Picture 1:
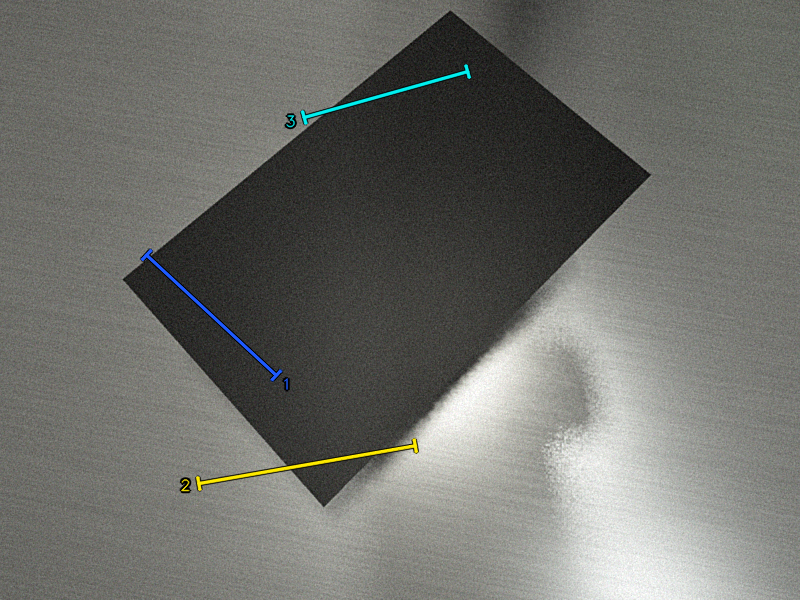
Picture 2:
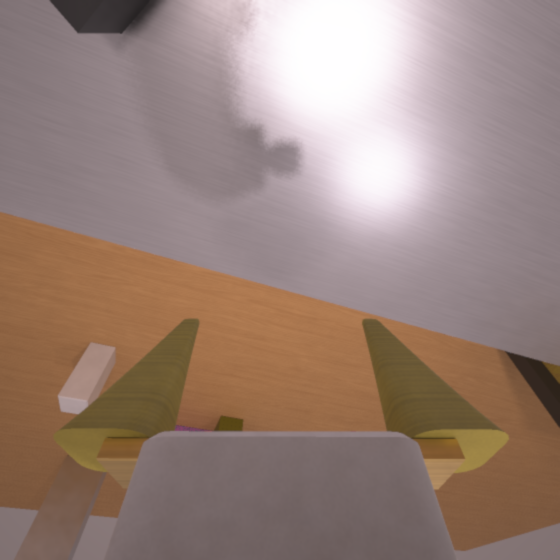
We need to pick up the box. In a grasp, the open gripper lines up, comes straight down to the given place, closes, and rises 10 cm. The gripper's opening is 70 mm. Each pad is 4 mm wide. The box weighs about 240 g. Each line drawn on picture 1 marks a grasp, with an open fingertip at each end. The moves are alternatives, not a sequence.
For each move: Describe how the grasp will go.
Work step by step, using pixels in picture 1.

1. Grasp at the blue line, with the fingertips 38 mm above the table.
Open fingertips: [146, 255] and [276, 375]
Way in: a finger hits the box at [263, 367].
Answer: A finger hits the box on the way in.

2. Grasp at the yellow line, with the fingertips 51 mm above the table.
Open fingertips: [198, 483] and [415, 445]
Way in: clear.
The fingers overlap it by 22 mm from their tips.
They meet a corner or a slope.
That's too steep for friction to hold.
Answer: It slips out as the fingers close.
